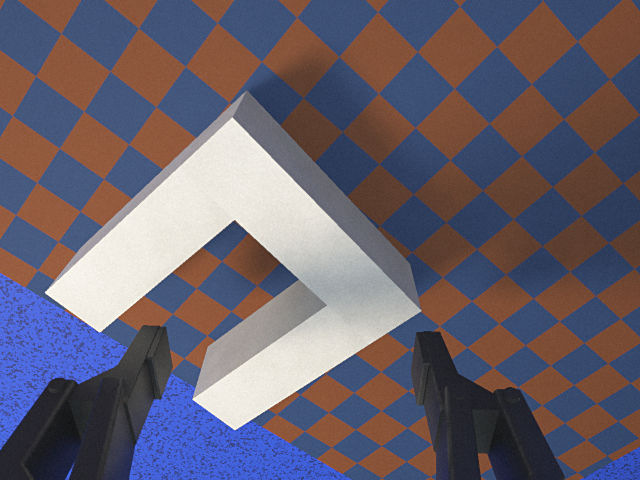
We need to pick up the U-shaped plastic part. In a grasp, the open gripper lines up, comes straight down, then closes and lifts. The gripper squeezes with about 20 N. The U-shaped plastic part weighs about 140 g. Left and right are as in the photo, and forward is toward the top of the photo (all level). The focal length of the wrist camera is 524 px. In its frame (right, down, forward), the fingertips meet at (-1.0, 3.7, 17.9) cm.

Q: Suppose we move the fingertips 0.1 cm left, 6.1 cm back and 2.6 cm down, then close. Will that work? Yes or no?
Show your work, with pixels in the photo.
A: Open fingertips: (203, 413) and (391, 417)
Their height above the table: 1.0 cm
Way in: clear.
Between the pads: nothing. They close 0.4 cm to the side of it.
Answer: No
